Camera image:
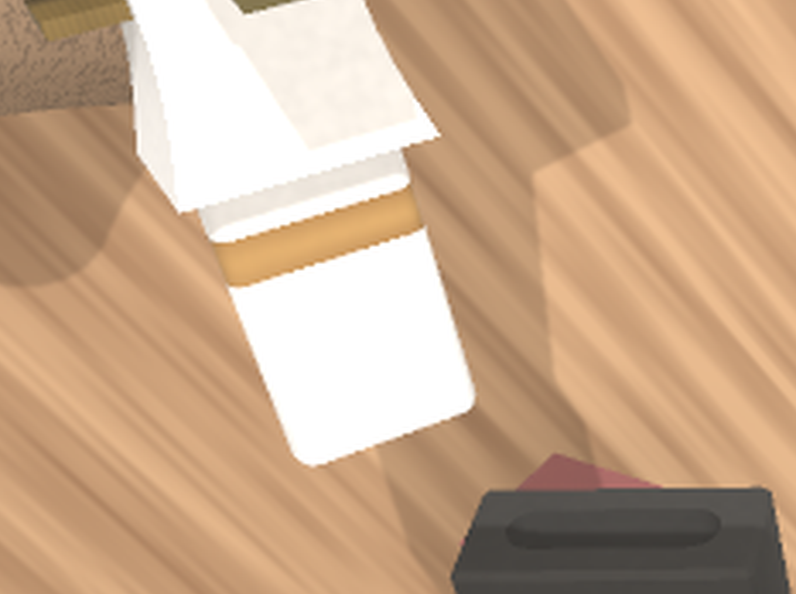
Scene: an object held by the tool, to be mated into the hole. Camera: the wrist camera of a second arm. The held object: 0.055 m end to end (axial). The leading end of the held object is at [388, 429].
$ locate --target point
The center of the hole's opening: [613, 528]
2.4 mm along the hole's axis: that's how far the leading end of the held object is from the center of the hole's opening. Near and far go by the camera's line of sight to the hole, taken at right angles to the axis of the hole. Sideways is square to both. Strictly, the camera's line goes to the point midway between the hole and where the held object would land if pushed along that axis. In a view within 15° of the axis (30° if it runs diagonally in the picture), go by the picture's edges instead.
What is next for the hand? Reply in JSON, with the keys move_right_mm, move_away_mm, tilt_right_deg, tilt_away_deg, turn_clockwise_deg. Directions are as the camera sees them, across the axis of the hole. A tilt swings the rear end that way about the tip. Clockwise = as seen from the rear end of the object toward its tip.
{"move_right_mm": 9.7, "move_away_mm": -10.7, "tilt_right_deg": 0, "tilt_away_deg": 0, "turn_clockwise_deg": 36}
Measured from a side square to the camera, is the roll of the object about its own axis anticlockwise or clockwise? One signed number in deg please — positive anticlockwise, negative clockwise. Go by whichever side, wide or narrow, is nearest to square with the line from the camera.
10
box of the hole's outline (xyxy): [505, 508, 720, 548]
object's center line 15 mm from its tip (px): [304, 188]
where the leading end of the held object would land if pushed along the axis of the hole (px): [400, 463]
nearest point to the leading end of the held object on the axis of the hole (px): [604, 494]
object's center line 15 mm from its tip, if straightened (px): [304, 188]
